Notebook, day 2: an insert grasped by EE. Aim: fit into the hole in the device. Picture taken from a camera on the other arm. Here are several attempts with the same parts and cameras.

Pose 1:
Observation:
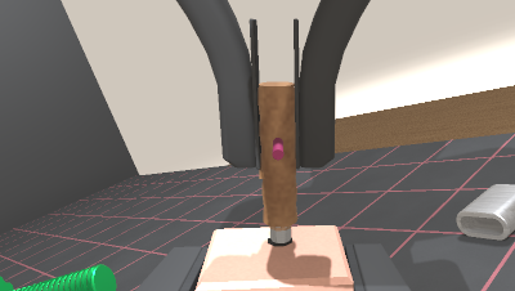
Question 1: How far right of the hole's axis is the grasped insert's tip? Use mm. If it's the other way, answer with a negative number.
+0.3
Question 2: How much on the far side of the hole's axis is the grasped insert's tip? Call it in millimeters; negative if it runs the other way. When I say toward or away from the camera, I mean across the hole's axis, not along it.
+0.2
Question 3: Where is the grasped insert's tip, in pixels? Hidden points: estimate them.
(281, 239)
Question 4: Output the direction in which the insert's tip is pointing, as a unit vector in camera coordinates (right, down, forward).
[0.00, 0.95, 0.33]

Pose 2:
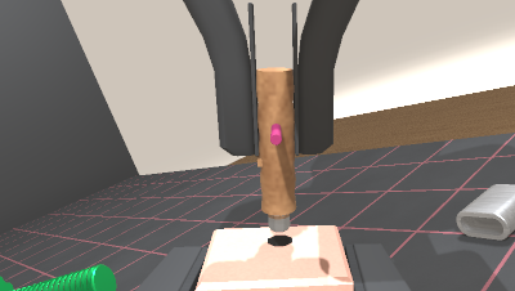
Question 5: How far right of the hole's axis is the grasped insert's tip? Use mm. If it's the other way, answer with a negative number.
0.0
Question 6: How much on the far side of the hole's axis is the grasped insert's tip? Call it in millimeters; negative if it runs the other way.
0.0
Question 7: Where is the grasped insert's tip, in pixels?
(279, 228)
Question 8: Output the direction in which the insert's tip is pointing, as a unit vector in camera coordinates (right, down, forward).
[0.01, 0.95, 0.33]
